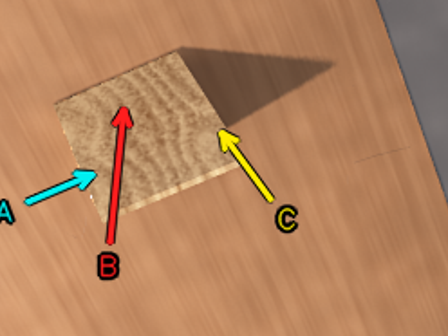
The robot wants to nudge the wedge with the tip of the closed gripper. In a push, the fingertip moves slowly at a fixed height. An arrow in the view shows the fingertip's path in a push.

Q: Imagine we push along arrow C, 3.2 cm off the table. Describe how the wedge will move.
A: It slides, and turns counterclockwise by about 40° (seen from above).
